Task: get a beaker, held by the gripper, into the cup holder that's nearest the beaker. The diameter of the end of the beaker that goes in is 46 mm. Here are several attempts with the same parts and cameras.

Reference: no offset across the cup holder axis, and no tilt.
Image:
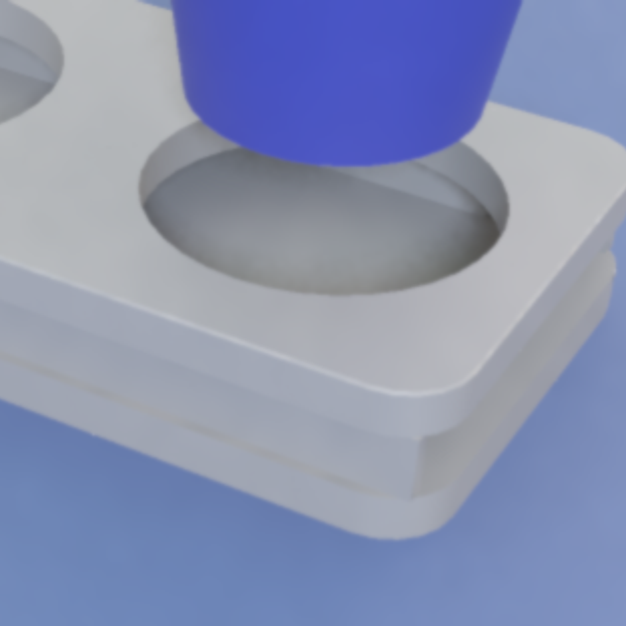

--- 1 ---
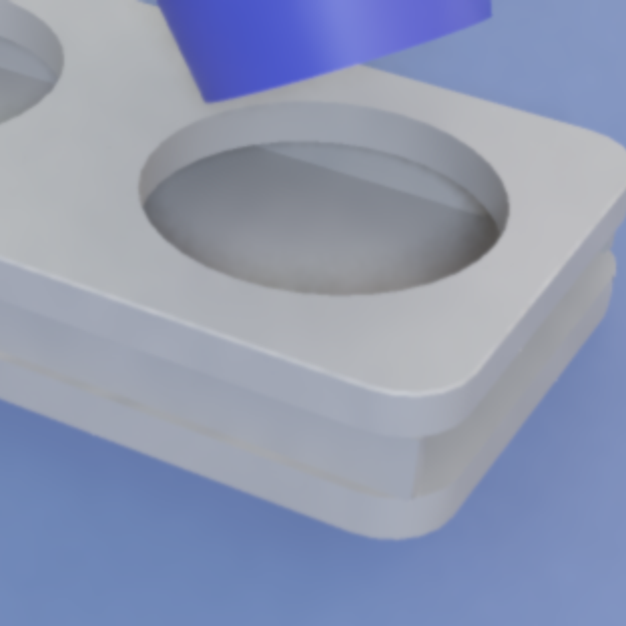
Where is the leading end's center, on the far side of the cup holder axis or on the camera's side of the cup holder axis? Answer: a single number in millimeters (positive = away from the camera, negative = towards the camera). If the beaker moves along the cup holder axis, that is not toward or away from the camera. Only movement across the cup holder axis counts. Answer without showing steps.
9.5
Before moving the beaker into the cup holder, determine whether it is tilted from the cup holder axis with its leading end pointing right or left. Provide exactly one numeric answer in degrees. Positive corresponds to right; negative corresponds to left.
21
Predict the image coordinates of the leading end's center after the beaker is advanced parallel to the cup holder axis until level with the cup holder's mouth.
(335, 162)
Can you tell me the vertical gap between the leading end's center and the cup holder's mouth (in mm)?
18.4 mm

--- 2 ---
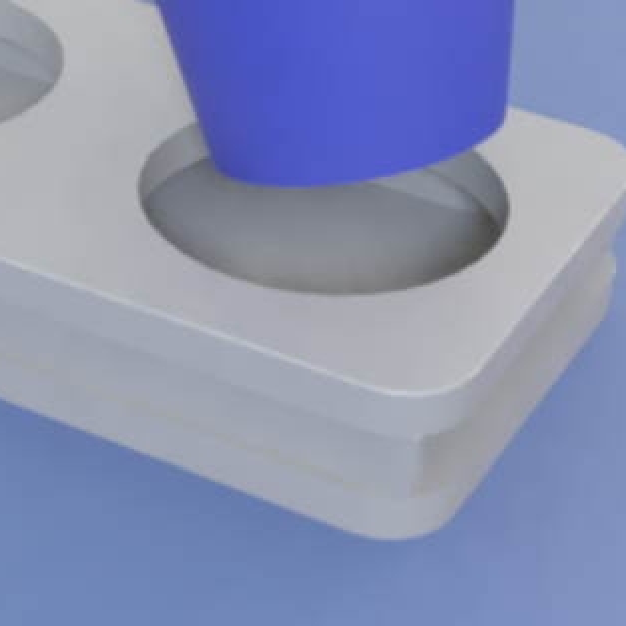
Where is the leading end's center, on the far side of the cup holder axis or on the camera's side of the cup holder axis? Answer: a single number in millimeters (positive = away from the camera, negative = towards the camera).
3.0
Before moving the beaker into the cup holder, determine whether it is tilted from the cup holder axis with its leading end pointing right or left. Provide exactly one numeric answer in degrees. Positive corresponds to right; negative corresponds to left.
13
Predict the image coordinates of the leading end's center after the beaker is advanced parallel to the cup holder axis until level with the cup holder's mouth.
(350, 184)
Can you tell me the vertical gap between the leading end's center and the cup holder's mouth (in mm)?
8.9 mm

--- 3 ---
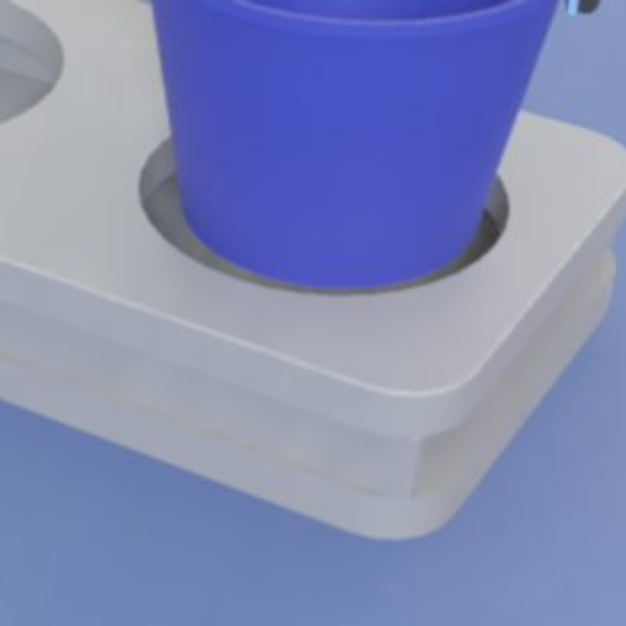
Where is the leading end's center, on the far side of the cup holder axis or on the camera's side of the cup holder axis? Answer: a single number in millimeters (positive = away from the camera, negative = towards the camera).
-5.8
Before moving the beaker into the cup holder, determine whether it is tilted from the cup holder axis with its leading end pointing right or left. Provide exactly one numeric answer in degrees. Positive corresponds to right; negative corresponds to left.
0
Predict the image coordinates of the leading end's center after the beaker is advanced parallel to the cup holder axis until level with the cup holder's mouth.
(328, 211)
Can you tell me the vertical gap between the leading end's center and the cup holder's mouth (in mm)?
1.2 mm

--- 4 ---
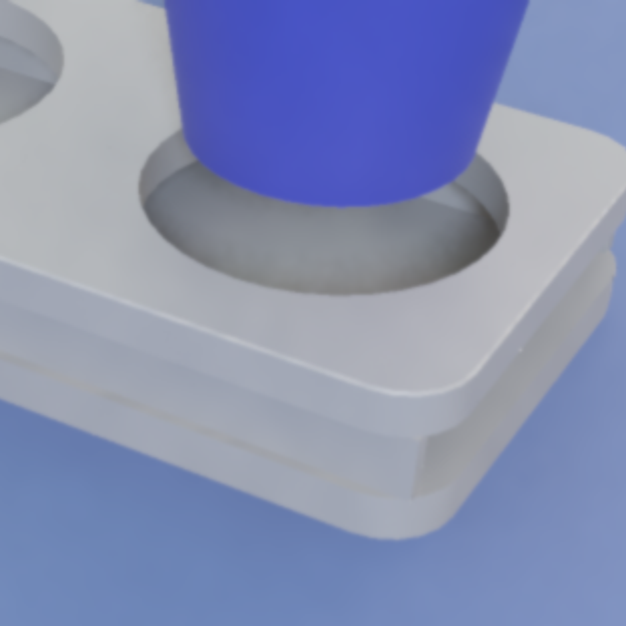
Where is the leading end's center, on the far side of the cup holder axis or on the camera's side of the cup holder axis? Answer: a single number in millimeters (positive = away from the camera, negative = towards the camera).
2.7
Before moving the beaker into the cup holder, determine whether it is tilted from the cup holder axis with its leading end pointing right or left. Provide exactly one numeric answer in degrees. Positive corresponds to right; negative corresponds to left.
0
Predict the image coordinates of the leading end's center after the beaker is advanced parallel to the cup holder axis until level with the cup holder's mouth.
(323, 183)
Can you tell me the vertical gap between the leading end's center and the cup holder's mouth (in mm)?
9.6 mm

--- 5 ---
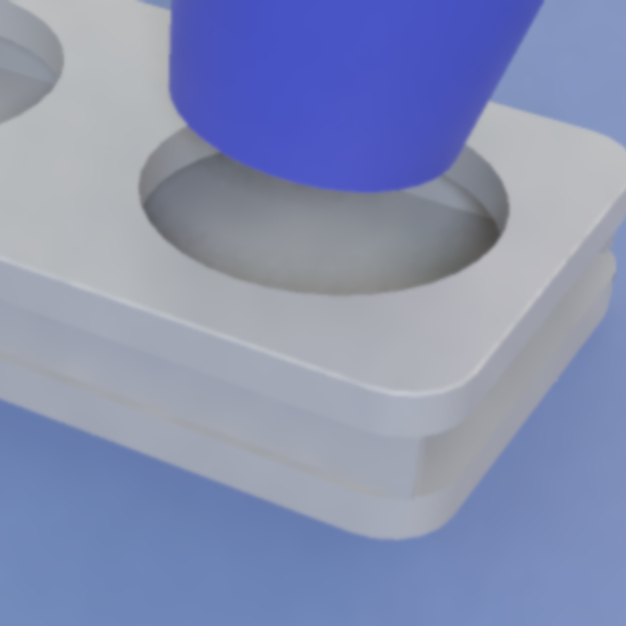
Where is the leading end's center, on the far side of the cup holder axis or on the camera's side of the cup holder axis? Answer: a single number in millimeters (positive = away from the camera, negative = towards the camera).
-0.4
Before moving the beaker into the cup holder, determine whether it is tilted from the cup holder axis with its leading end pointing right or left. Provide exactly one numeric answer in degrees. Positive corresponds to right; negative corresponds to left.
-9
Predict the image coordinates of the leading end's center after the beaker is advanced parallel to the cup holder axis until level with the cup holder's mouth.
(307, 192)
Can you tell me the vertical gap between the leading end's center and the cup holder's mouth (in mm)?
14.5 mm

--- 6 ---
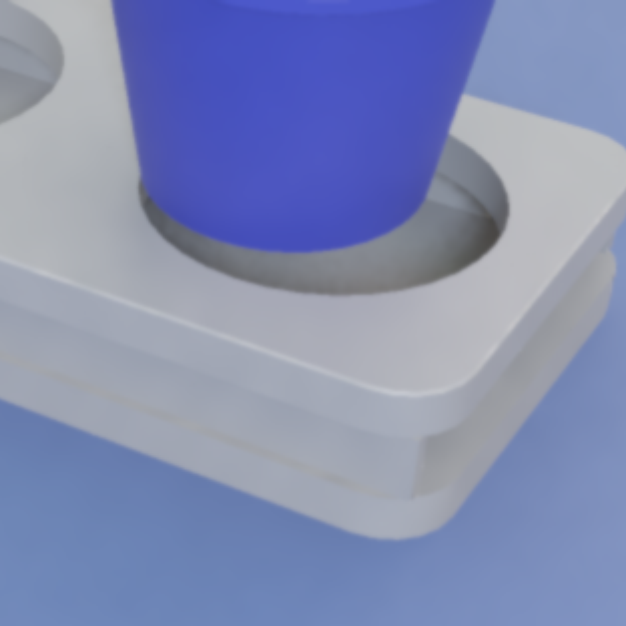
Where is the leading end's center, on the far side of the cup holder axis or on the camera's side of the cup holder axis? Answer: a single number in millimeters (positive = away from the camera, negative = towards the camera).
2.4
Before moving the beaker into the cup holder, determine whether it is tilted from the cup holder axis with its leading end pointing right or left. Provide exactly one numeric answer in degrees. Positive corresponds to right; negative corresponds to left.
0
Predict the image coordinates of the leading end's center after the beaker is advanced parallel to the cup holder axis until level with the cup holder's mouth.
(283, 181)
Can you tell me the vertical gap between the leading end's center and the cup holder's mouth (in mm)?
2.4 mm

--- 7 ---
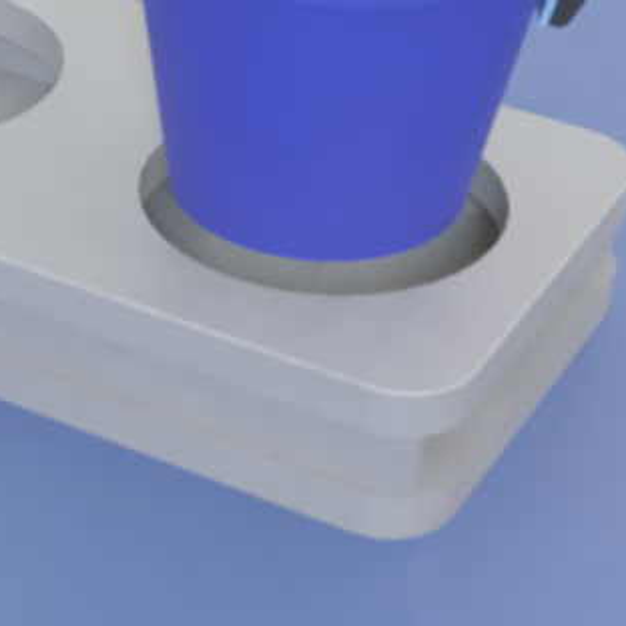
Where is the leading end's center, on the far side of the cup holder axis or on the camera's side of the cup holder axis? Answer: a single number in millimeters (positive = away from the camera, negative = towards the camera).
-4.8
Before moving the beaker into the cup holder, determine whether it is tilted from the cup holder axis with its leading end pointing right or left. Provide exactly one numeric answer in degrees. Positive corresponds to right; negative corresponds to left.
0
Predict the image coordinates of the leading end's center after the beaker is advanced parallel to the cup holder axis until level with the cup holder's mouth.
(314, 207)
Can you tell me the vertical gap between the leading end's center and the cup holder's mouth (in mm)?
5.0 mm
